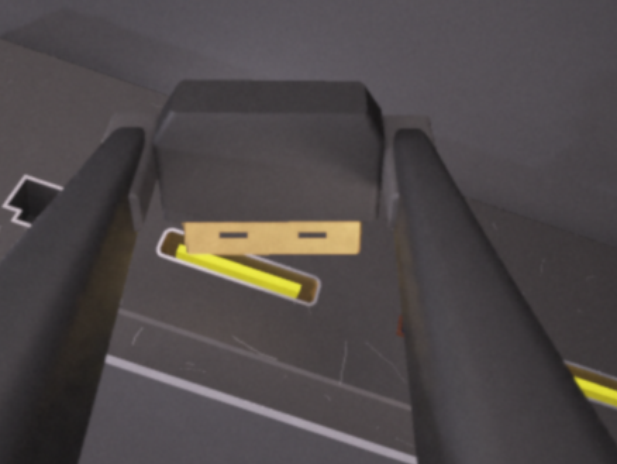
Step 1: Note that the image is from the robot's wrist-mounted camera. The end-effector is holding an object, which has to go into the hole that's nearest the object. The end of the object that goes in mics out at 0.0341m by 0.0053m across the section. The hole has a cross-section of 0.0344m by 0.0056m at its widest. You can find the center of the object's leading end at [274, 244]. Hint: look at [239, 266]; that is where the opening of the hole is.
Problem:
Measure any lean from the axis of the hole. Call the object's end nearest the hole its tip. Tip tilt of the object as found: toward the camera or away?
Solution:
As found, the tip is tilted 9.0° toward the camera.

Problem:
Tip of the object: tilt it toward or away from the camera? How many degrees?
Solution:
Away, 9.0°

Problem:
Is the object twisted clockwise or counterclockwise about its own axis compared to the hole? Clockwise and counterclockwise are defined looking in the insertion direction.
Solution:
Counterclockwise

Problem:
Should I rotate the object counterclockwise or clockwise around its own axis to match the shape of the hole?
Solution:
Clockwise

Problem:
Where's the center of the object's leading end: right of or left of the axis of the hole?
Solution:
Right

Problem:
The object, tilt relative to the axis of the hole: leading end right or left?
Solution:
Right

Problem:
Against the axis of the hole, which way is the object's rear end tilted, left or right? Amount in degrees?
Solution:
Left, 14.3°

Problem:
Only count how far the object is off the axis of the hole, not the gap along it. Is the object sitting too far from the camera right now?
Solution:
No

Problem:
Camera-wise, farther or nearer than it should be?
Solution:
Nearer
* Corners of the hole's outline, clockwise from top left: [168, 229], [319, 280], [313, 304], [157, 252]
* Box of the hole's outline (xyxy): [157, 229, 319, 304]
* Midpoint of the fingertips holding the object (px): [273, 130]
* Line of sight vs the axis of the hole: 27.2°
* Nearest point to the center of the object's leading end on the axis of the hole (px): [250, 232]
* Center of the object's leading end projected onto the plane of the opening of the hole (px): [262, 277]
